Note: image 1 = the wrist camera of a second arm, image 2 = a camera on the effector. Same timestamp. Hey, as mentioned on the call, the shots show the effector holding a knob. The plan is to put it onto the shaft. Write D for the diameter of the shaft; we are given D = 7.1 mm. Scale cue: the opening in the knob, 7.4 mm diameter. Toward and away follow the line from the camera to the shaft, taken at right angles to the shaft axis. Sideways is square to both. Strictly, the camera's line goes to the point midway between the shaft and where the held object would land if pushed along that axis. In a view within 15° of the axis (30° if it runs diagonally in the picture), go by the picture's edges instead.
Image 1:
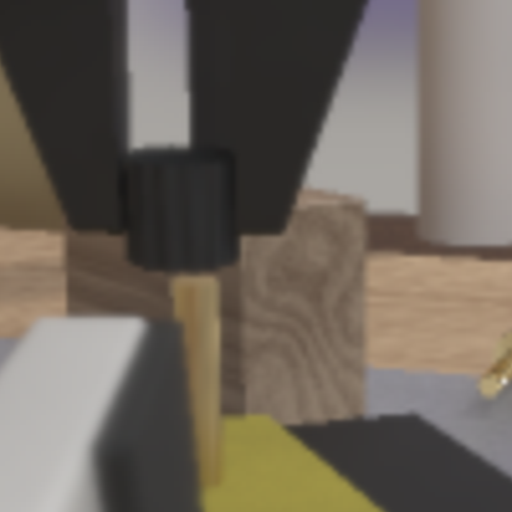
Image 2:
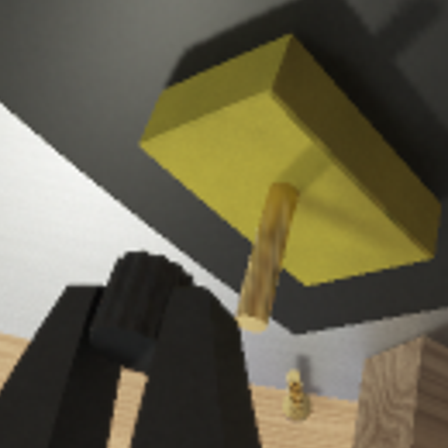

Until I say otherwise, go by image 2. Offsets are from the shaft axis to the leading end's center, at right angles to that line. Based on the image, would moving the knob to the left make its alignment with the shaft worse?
Yes
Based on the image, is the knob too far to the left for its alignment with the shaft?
Yes
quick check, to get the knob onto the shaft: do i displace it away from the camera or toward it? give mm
away from the camera, 27.7 mm
